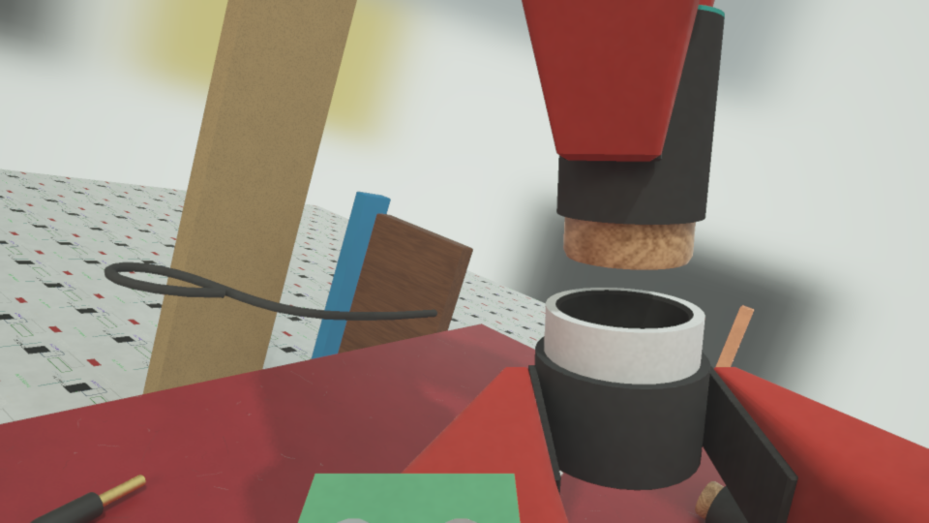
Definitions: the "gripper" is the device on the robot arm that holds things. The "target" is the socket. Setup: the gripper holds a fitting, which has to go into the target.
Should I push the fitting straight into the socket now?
Yes. It's lined up and straight, so guide it straight in.
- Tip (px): (625, 256)
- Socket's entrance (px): (622, 307)
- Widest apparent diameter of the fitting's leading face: 122 px
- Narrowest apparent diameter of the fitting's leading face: 23 px
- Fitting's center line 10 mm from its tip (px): (629, 193)
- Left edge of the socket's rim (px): (559, 302)
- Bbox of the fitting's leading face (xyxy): [566, 245, 688, 269]
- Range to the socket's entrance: 9.5 cm
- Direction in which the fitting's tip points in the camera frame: [0.00, 0.98, 0.21]
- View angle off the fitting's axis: 79°
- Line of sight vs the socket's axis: 74°
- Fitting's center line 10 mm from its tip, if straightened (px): (629, 193)
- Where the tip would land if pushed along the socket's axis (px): (622, 307)
